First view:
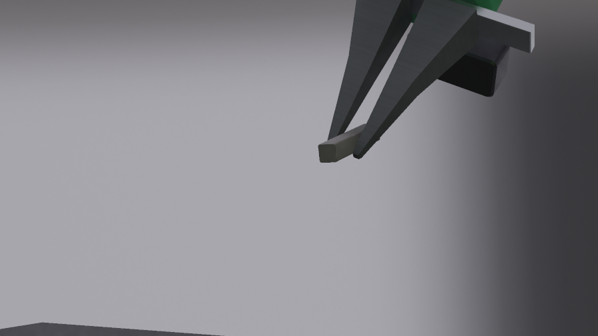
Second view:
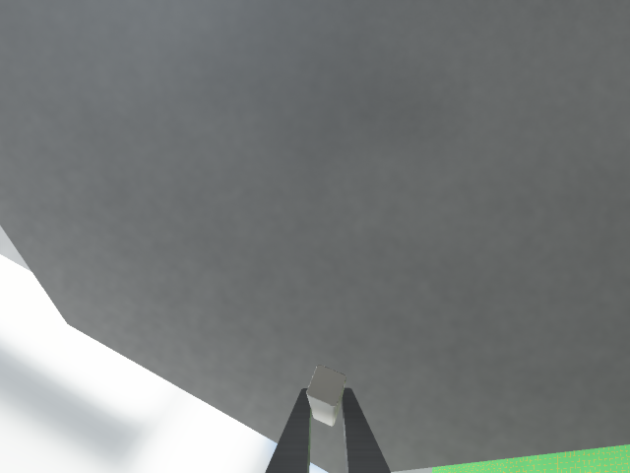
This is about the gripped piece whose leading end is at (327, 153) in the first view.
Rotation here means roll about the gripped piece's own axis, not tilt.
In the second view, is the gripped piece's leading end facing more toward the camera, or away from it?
away

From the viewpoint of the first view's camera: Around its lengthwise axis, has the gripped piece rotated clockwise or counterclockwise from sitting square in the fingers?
counterclockwise

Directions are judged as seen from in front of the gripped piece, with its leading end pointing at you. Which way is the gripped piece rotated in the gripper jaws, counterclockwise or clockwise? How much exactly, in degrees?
counterclockwise, 23°

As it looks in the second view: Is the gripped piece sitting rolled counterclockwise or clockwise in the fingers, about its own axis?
clockwise
